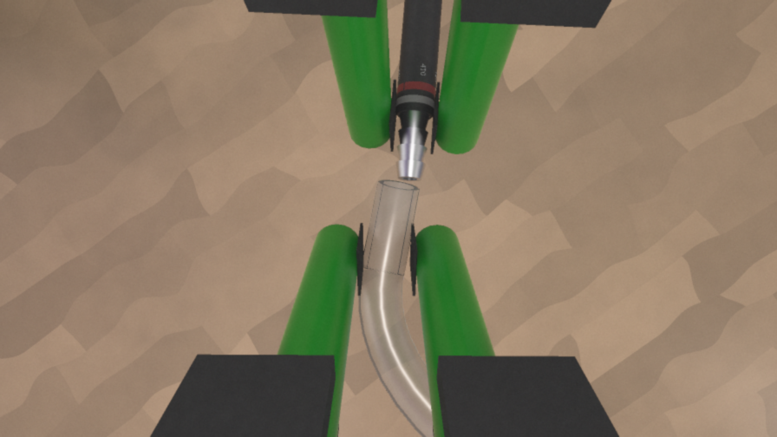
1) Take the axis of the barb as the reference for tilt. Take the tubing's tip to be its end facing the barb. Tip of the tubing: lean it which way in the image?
Left
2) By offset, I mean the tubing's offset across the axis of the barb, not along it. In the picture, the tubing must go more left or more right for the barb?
More right
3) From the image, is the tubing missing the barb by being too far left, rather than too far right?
Yes
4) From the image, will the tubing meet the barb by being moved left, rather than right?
No
